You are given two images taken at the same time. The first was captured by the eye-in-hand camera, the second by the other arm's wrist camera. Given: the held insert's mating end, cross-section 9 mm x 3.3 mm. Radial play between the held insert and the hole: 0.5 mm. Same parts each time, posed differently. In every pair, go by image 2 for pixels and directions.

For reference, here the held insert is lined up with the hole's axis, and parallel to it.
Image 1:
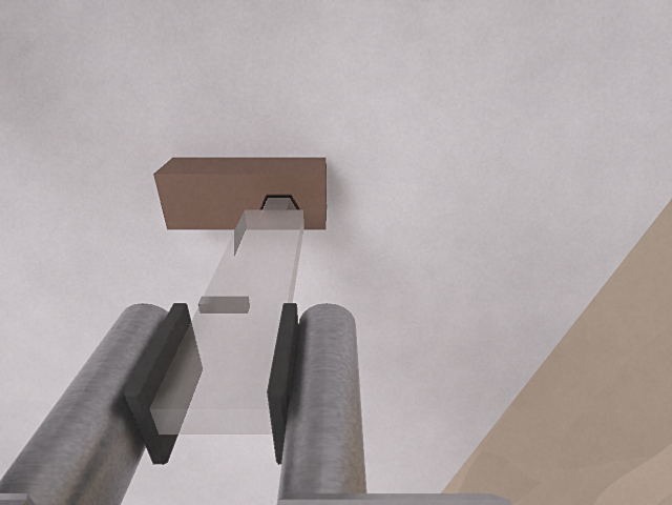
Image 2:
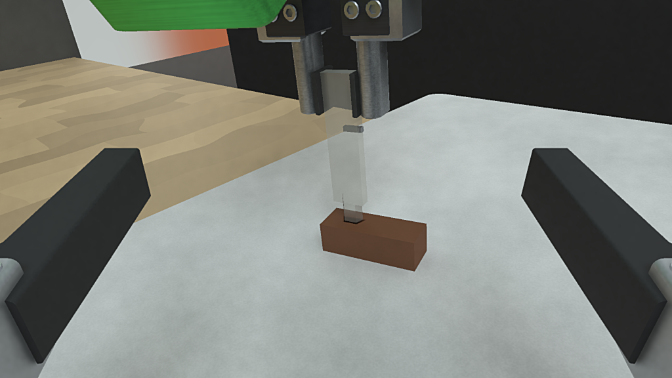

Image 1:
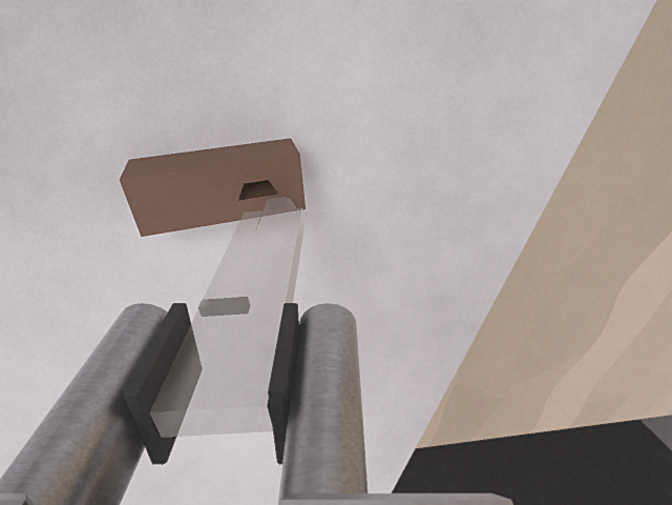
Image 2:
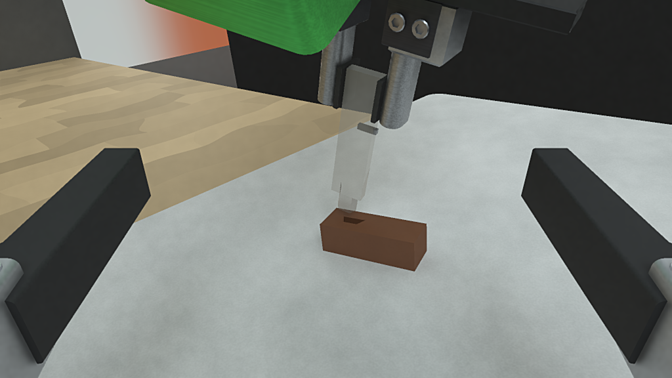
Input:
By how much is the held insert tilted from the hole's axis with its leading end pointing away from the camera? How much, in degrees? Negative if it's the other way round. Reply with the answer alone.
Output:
10.6
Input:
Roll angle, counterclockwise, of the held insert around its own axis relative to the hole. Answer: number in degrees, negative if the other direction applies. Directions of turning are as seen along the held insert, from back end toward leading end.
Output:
1.6
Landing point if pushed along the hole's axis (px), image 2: (345, 214)
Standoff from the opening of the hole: 3.0 mm

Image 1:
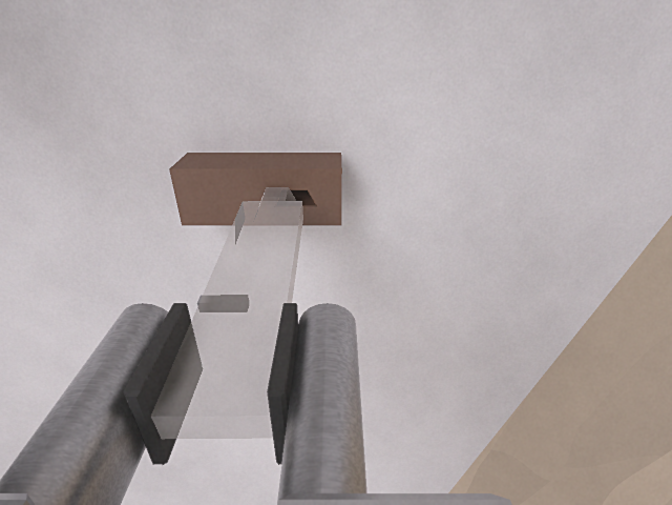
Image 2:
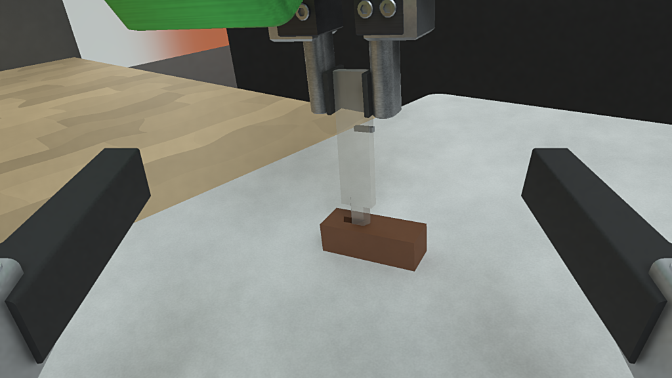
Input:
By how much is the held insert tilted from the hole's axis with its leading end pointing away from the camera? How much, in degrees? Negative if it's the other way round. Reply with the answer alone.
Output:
-3.2
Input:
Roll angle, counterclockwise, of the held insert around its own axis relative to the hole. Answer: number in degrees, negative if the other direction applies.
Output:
0.4
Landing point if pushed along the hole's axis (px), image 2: (359, 223)
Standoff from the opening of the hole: 0.3 mm

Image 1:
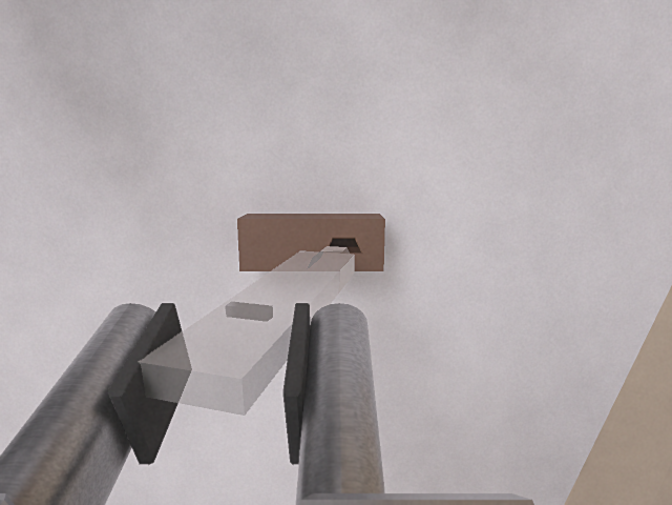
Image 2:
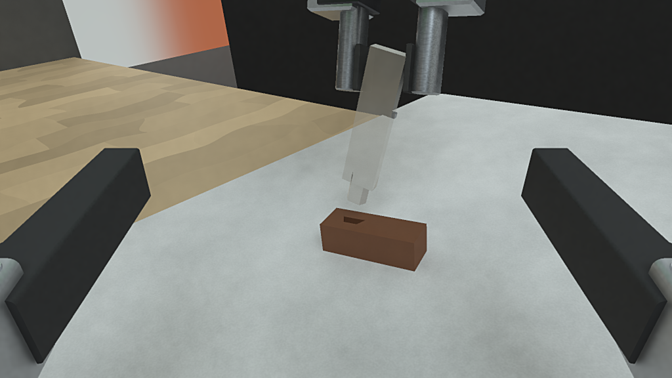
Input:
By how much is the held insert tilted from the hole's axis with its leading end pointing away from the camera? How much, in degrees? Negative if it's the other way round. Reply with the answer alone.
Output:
5.1
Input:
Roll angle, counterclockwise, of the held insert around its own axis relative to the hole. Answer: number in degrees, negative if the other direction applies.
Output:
0.2
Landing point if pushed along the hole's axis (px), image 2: (356, 220)
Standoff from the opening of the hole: 9.8 mm

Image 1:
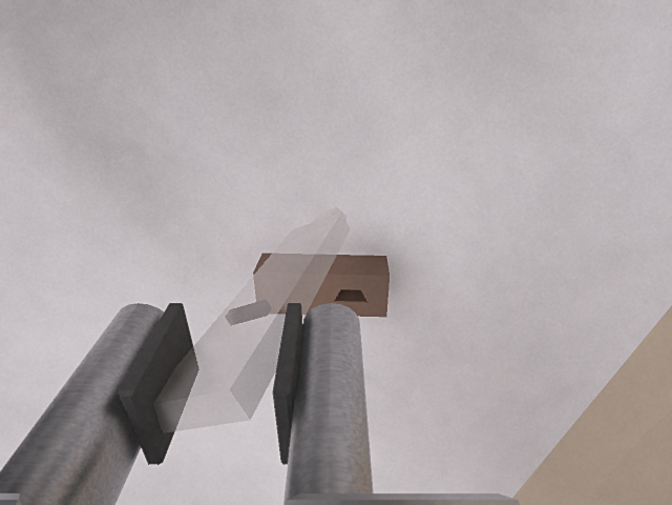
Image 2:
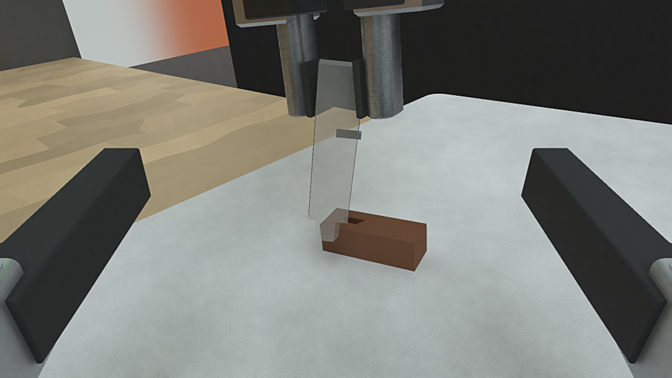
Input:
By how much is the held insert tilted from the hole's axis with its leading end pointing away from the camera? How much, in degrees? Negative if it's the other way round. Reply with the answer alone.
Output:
5.1
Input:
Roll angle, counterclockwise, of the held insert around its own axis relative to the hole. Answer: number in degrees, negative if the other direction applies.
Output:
25.4
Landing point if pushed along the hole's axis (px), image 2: (329, 263)
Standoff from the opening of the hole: 11.3 mm

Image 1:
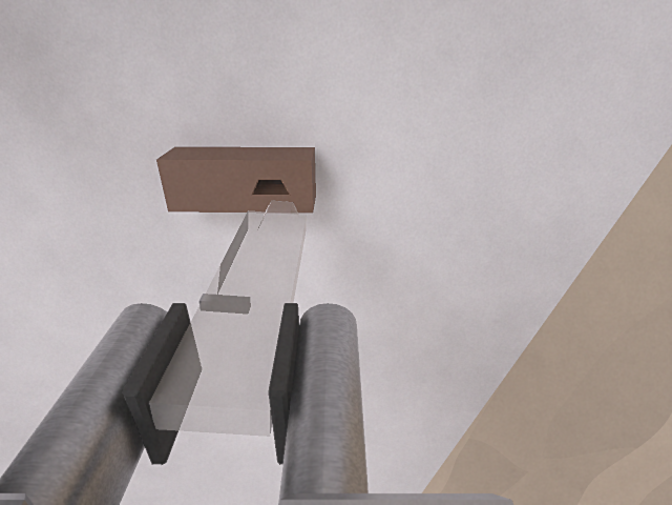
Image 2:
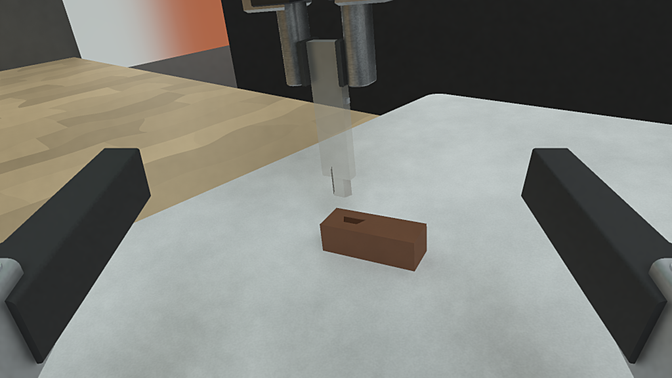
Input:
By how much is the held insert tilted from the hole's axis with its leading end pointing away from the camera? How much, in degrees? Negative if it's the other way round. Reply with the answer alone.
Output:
-0.2
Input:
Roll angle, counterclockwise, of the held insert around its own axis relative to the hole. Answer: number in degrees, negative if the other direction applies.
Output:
-4.7
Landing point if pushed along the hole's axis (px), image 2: (343, 217)
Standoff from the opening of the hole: 11.2 mm
